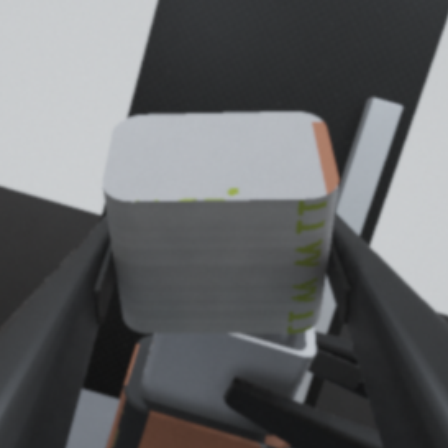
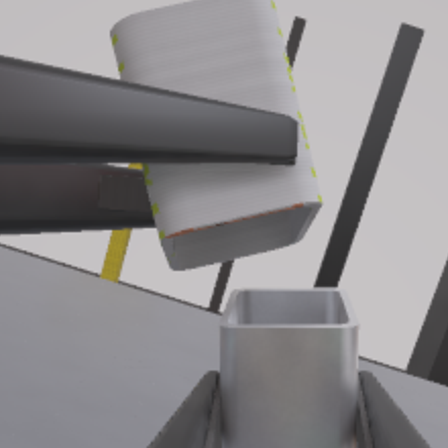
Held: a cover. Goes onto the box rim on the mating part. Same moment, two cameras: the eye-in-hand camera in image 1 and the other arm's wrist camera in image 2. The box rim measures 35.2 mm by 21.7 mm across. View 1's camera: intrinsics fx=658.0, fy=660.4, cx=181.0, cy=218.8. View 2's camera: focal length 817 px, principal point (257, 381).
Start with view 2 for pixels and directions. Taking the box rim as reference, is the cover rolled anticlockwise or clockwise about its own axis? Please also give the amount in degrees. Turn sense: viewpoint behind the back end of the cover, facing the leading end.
anticlockwise, 7°
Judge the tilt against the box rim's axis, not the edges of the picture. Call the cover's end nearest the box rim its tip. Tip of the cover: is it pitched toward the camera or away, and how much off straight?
Toward, 16°
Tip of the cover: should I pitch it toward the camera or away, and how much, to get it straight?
Away, 16°
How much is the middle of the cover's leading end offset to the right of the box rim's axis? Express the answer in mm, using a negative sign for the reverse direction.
-8.5
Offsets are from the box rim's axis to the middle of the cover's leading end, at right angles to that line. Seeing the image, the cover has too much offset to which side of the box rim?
The left
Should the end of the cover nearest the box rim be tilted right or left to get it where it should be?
left
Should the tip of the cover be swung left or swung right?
It should be swung left.
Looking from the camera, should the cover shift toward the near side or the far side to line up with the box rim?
Near side
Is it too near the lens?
No
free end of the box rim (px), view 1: (241, 308)
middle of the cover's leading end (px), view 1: (220, 284)
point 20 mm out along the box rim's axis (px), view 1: (268, 236)
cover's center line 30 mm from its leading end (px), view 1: (219, 171)
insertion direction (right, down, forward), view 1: [-0.25, 0.84, 0.47]
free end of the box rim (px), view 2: (288, 305)
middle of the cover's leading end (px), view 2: (239, 241)
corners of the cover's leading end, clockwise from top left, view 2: (157, 237), (328, 198), (300, 244), (171, 274)
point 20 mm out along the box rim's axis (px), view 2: (288, 186)
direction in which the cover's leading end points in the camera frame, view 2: [0.23, 0.97, 0.00]
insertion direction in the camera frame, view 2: [0.01, 0.96, 0.28]
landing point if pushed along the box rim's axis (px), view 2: (240, 297)
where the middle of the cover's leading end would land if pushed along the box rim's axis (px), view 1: (207, 321)
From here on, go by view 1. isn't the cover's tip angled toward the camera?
no
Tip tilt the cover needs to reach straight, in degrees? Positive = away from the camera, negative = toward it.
-16°
